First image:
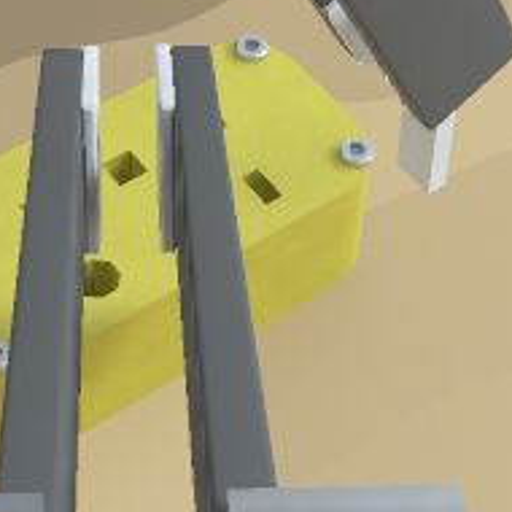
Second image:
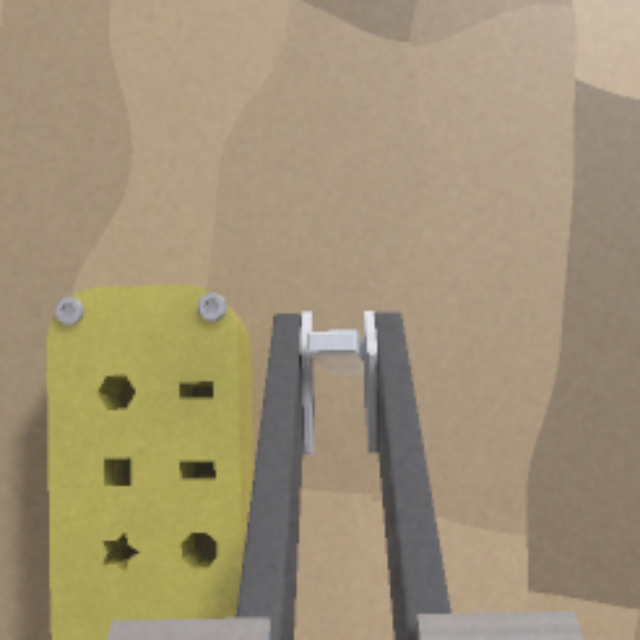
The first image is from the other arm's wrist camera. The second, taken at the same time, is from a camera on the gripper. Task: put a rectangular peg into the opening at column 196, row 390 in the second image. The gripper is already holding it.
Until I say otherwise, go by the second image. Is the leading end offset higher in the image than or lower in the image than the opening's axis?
higher
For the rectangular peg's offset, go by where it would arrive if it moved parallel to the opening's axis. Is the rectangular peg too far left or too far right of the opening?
right
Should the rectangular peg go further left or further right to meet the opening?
left
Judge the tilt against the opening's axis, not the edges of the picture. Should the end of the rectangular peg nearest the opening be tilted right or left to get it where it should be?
left
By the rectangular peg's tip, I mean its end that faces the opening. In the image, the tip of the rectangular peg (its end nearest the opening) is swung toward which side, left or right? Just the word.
right
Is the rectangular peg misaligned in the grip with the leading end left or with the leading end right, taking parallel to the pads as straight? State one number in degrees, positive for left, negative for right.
-4
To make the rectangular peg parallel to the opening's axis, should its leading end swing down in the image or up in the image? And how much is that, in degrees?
0 deg
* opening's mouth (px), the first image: (261, 186)
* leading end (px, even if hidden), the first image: (420, 176)
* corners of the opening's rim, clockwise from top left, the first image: (240, 177), (257, 168), (282, 195), (266, 204)
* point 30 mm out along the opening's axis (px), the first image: (267, 74)
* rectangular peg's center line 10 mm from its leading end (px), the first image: (426, 131)
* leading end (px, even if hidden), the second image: (352, 366)
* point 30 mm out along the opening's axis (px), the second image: (172, 382)
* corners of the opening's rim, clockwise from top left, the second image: (178, 382), (213, 381), (213, 398), (179, 398)
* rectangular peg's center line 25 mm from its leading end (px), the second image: (343, 355)
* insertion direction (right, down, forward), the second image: [0.02, 0.04, 1.00]
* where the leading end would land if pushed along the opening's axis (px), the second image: (355, 378)
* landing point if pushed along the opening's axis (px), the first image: (396, 316)
